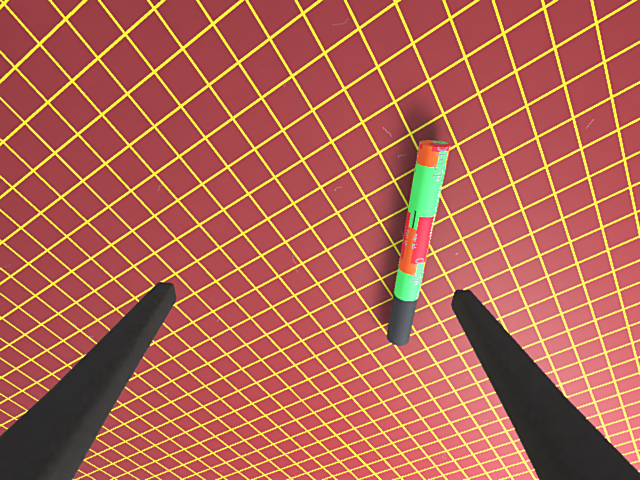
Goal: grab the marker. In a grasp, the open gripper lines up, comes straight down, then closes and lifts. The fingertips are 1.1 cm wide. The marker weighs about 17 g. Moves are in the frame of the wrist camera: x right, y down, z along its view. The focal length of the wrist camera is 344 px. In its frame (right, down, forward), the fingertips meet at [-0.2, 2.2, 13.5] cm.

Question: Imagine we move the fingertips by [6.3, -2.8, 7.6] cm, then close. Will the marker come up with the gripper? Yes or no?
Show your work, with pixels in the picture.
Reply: Open fingertips: [330, 227] and [507, 232]
Their height above the table: 0.6 cm
Way in: clear.
The fingers overlap it by 1.0 cm from their tips.
Width at the pads: 1.5 cm
Once gripped, the pads press on it head-on.
Weight: about 17 g
Center of mass: [413, 256], 1.8 cm horizontally from the middle of where it's gripped
The pads can hold that.
Answer: Yes
